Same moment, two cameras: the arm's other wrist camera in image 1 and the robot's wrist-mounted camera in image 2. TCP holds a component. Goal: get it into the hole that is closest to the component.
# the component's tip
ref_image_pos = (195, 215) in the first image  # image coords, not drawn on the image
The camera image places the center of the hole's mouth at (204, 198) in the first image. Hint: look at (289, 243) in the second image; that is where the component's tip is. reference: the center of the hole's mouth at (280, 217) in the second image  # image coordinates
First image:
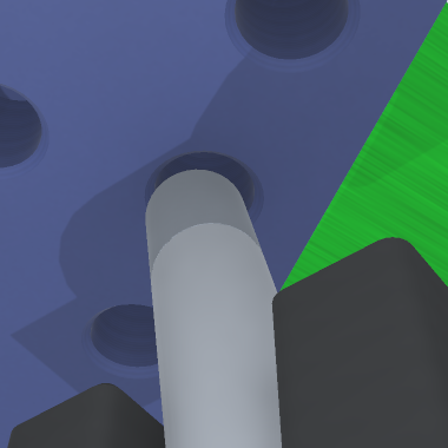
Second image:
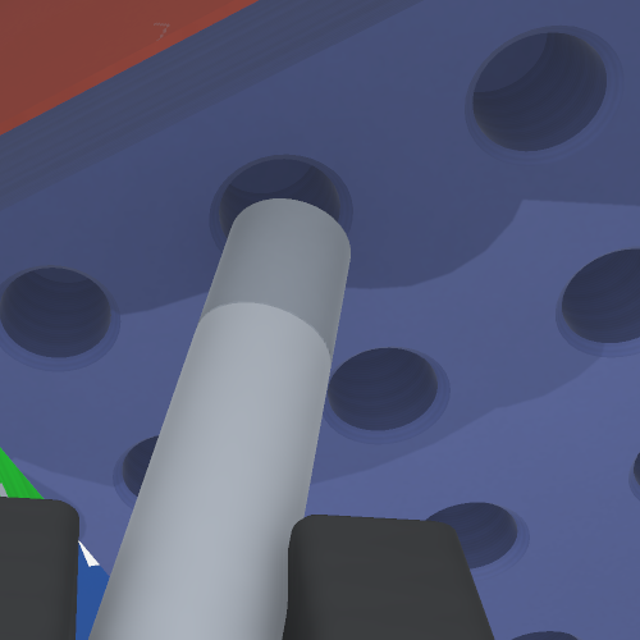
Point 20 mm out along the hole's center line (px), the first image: (199, 354)
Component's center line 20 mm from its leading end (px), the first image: (219, 322)
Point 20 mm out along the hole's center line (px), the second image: (317, 367)
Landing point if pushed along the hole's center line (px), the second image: (285, 225)
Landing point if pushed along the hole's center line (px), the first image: (196, 196)
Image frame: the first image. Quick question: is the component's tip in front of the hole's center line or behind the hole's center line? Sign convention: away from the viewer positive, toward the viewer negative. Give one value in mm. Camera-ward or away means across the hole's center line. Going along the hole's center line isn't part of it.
-0.3
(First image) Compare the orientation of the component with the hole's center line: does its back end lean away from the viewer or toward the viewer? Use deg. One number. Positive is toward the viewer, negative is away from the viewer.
17
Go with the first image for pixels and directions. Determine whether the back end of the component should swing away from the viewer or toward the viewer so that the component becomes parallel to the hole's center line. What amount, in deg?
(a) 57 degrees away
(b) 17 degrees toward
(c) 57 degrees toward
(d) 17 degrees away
d
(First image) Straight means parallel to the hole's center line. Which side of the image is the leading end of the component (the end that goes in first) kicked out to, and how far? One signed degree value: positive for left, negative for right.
7°
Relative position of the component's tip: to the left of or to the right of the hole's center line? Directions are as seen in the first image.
Left
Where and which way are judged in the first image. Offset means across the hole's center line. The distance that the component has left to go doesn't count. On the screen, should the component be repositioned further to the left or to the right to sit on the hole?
It should be repositioned further to the right.
